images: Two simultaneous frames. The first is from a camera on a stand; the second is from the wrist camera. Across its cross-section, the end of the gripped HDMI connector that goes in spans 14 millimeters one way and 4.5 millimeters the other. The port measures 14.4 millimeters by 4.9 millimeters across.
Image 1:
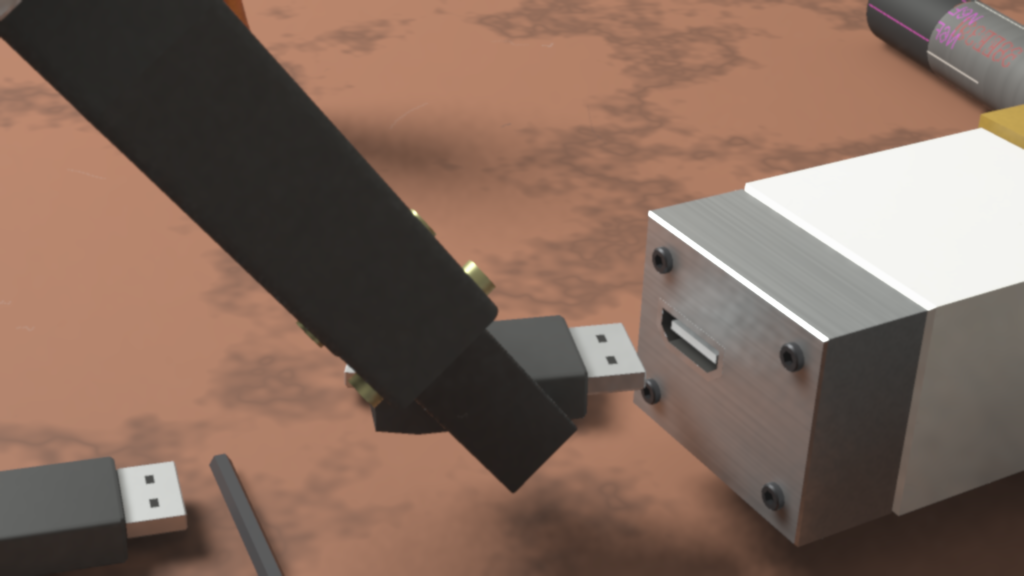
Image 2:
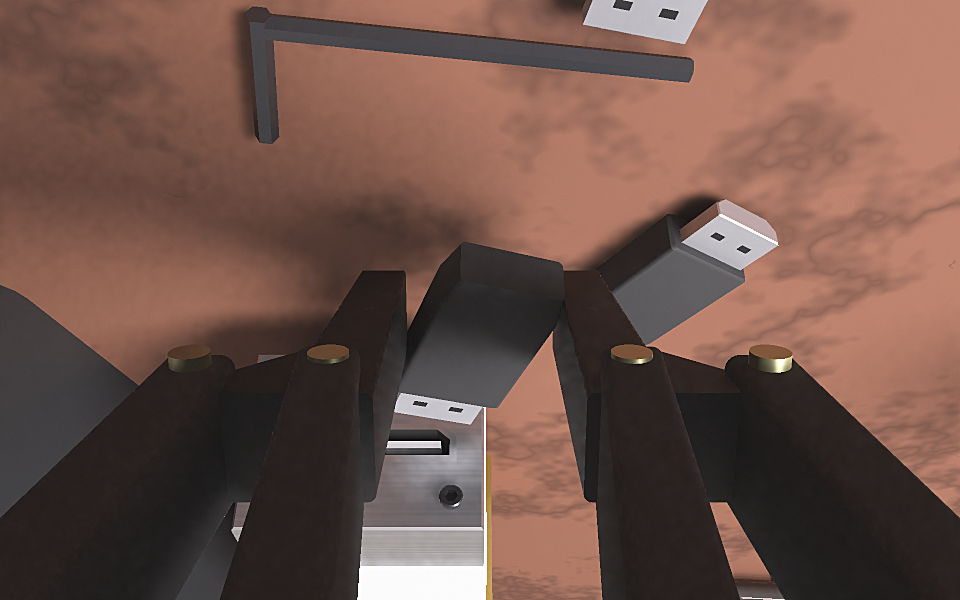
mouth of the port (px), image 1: [689, 343]
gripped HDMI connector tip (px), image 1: [633, 359]
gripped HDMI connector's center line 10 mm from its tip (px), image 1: [568, 365]
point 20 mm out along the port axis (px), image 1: [574, 375]
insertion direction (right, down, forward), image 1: [0.86, -0.22, 0.45]
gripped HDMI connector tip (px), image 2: [431, 407]
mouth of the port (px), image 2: [408, 442]
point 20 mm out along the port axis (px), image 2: [400, 385]
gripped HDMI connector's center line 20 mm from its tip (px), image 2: [468, 345]
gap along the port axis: 6.8 mm
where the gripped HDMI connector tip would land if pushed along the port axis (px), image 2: [432, 425]
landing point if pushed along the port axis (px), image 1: [671, 348]
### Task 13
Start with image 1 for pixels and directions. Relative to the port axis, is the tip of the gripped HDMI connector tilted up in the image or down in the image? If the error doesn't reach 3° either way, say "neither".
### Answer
down
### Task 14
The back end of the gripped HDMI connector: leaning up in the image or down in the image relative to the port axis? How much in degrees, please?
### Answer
10° up
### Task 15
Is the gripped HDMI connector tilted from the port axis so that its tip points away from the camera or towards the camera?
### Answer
towards
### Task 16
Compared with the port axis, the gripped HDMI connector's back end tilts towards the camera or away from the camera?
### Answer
away
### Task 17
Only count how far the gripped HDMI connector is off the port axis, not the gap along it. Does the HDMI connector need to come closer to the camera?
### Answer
Yes.
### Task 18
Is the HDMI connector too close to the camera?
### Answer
No.
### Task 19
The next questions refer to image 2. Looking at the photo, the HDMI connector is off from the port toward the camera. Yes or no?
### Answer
No
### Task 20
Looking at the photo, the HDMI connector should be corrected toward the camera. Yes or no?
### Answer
Yes
